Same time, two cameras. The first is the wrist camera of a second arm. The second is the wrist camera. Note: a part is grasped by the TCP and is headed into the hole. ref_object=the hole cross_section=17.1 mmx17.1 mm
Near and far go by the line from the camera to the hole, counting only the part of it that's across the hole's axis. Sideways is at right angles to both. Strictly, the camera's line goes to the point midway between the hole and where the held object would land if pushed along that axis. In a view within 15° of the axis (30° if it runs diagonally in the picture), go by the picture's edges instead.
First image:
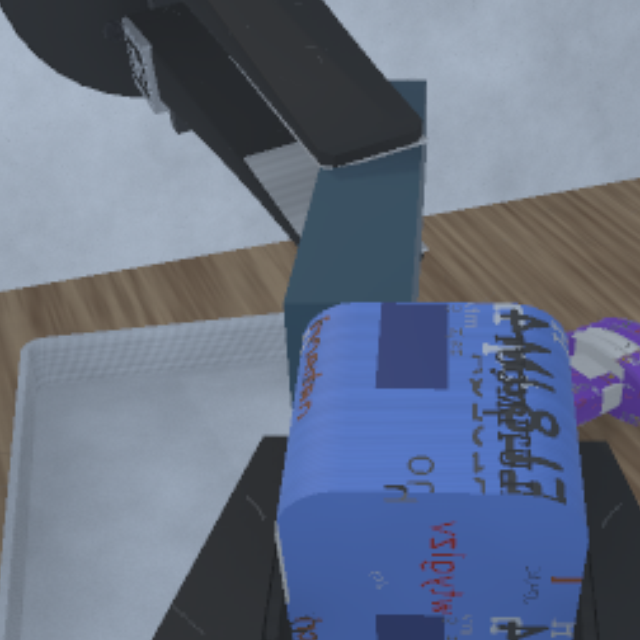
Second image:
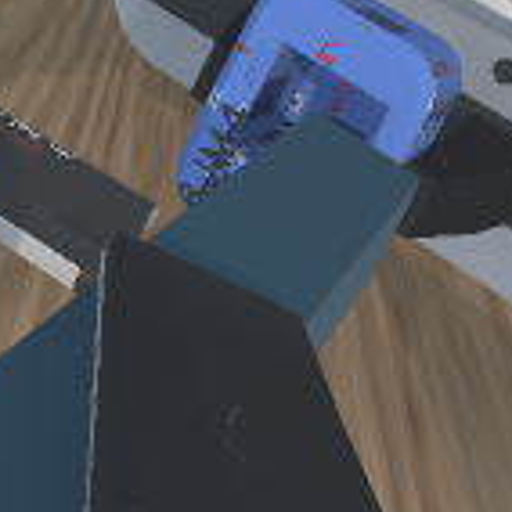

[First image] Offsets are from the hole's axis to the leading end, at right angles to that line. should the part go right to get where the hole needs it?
yes

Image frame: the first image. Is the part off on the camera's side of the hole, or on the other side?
the other side

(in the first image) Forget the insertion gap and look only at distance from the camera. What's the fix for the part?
Move it toward the camera.

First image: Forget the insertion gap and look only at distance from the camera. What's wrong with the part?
Too far from the camera.

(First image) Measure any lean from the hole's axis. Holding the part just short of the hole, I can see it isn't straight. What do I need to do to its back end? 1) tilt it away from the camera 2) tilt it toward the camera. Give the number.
2

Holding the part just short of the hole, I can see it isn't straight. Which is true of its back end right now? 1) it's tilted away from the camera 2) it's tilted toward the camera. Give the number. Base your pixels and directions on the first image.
1
